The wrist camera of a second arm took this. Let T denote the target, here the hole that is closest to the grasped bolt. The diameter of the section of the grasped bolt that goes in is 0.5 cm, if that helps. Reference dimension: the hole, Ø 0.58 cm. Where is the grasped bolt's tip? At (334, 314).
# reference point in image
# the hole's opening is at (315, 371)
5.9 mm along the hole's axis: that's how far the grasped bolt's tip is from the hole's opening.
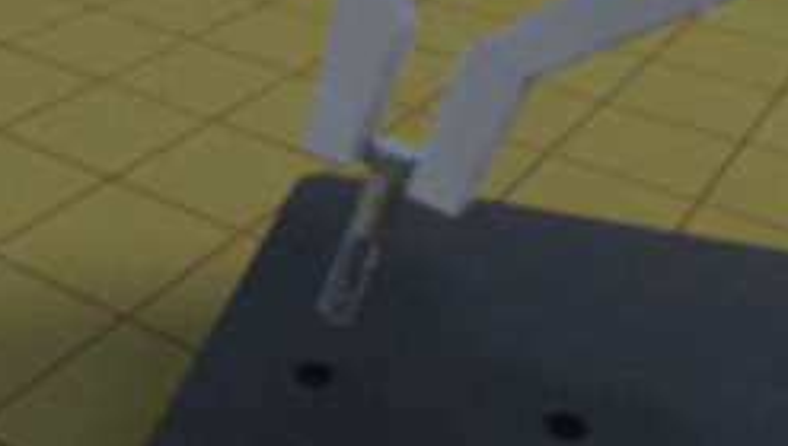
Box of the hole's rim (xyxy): [294, 358, 335, 384]
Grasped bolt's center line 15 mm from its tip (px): (369, 223)
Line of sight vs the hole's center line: 50°
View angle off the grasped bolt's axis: 64°
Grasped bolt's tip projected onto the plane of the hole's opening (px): (332, 346)
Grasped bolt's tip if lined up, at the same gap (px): (317, 338)
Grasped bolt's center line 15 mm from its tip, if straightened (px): (340, 226)
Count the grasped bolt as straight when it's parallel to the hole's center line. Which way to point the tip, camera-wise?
Away from the camera.
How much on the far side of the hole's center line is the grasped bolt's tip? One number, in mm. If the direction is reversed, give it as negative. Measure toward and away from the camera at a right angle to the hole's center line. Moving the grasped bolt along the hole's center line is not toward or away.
6.0
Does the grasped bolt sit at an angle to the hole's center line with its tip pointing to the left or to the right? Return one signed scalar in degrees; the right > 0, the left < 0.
-15
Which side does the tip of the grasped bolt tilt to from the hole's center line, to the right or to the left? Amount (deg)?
15° left
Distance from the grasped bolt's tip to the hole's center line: 6.4 mm
